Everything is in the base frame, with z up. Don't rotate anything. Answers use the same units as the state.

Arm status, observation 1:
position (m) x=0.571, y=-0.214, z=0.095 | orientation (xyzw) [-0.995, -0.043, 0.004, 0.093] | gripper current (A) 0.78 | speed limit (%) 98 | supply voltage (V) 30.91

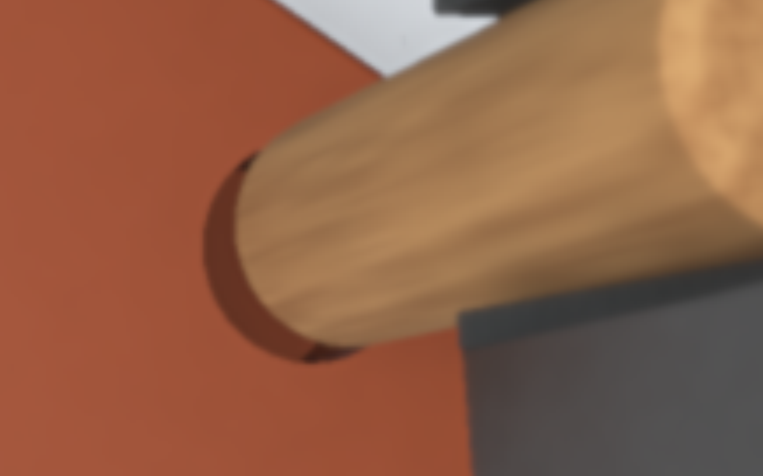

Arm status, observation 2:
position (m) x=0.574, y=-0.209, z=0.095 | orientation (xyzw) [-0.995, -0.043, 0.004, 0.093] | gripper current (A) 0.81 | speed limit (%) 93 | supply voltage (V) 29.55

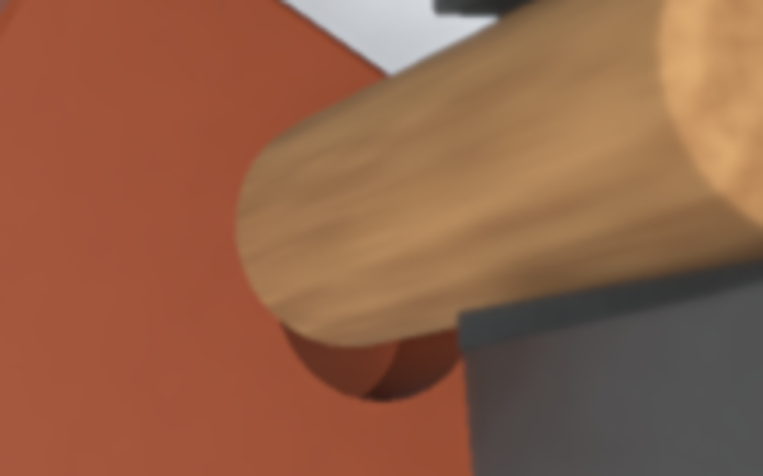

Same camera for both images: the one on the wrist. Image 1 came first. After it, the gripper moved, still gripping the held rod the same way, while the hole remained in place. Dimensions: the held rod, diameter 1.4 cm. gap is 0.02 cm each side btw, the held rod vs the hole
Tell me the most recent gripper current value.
0.81 A
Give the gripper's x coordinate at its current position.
0.574
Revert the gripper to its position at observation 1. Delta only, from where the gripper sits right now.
x=-0.003, y=-0.005, z=0.000
